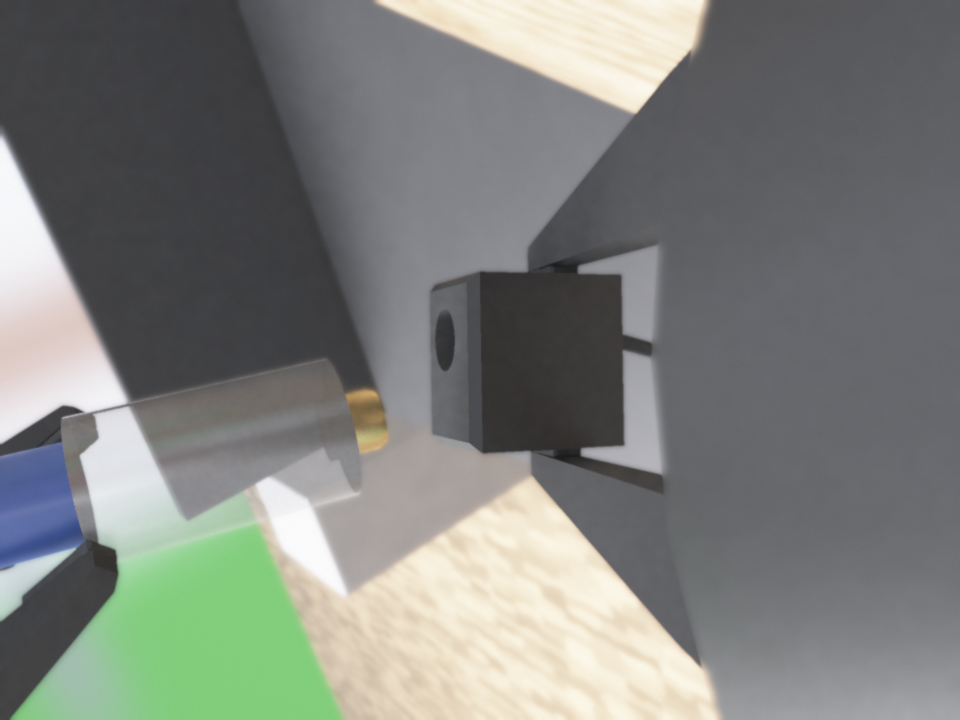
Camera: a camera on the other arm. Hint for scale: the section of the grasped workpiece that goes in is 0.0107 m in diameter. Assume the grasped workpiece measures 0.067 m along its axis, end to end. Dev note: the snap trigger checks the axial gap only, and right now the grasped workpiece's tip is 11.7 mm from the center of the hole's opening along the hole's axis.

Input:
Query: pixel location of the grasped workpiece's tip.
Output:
(379, 416)

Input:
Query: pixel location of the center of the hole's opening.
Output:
(444, 340)

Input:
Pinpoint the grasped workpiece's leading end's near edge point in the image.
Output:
(385, 417)

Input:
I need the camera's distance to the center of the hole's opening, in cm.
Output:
15.5 cm

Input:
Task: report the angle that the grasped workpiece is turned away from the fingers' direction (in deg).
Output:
38 degrees

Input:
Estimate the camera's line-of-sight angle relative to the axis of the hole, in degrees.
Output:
72 degrees

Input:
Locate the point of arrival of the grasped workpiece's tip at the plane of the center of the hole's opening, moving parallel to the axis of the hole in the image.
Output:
(443, 414)

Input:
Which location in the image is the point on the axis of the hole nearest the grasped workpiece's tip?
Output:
(380, 340)

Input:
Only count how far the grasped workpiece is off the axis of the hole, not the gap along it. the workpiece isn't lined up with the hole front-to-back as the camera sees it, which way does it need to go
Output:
forward, toward the camera
